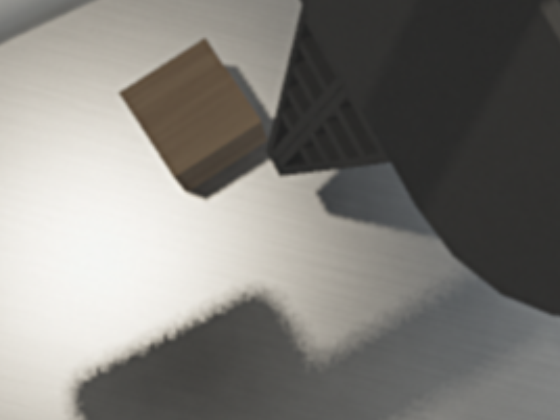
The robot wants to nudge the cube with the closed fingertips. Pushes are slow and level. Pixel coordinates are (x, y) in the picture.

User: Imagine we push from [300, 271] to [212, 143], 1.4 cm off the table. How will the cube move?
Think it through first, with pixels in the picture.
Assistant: In the picture, it goes mostly up.
The center of mass is at [195, 117]. Projected to the push's height, it's at [193, 113].
The push's line passes through the center of mass.
Pushing up, through the center of mass, slides it with almost no turn.
Answer: It slides along with almost no turn.
